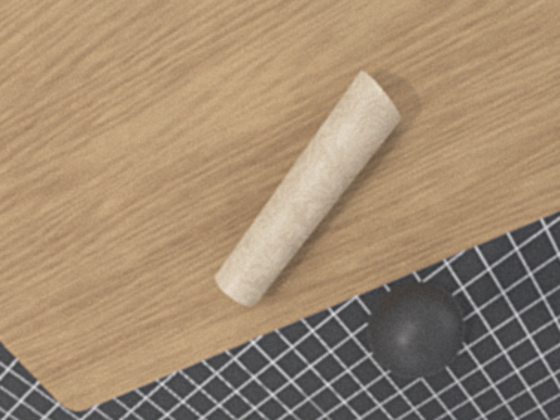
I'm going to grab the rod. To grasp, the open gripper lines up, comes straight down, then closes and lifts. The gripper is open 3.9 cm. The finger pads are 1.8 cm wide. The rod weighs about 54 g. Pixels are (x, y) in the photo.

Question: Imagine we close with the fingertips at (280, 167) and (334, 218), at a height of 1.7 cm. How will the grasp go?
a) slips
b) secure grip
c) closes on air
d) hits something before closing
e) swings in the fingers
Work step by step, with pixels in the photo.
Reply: Way in: clear.
The fingers overlap it by 1.2 cm from their tips.
Width at the pads: 2.8 cm
Once gripped, the pads press on it about 5° from head-on.
Weight: about 54 g
Center of mass: (300, 204), 0.8 cm horizontally from the middle of where it's gripped
The pads can hold that.
Answer: b
